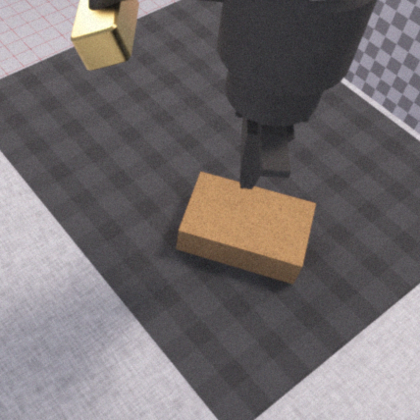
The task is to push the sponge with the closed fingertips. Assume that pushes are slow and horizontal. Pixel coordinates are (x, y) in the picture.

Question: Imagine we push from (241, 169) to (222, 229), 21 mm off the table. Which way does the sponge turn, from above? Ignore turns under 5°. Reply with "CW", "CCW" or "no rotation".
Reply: CCW
